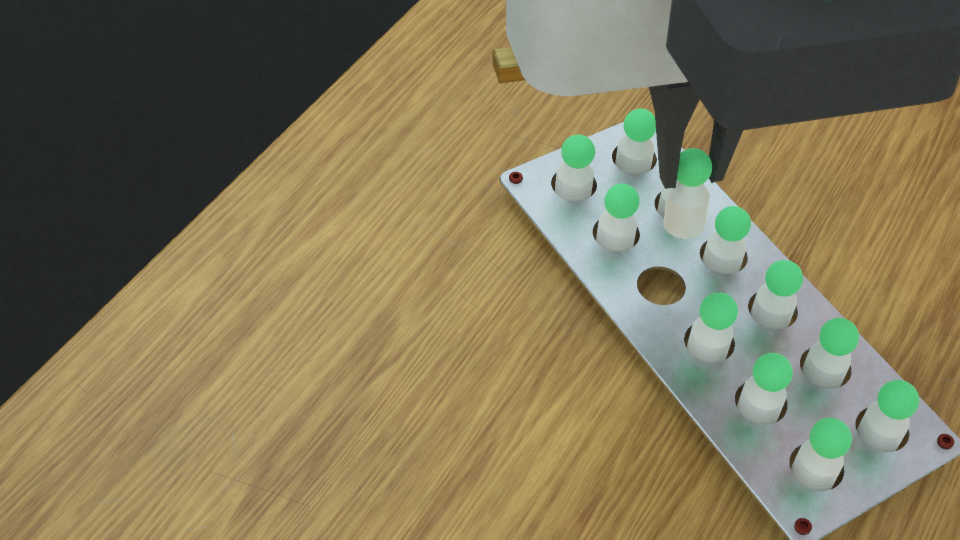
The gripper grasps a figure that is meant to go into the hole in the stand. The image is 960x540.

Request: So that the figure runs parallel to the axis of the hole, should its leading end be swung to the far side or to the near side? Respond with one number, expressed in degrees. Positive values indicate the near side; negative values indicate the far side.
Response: -6
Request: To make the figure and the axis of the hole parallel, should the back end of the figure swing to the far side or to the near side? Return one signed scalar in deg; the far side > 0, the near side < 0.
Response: -6
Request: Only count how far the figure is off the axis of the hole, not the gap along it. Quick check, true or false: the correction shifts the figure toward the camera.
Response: True
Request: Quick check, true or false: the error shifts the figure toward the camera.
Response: False
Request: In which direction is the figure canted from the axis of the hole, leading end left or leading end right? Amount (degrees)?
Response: 4° right
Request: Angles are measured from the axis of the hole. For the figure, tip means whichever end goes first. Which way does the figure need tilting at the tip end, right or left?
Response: Left
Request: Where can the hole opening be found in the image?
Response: x=661, y=285
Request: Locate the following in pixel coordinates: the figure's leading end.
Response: x=683, y=225
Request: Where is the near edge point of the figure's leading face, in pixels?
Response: x=680, y=238
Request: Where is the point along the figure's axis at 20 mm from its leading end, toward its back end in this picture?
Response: x=690, y=179
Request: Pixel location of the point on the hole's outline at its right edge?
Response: x=685, y=291
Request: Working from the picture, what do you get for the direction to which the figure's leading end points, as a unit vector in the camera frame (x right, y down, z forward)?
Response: [0.00, 0.71, 0.70]
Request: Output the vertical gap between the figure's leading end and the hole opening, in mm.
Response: 26.7
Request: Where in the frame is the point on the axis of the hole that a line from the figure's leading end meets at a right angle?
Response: x=672, y=235
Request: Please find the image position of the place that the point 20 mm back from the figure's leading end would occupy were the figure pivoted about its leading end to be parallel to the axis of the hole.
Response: x=693, y=185
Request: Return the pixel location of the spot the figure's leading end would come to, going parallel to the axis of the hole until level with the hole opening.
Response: x=671, y=275
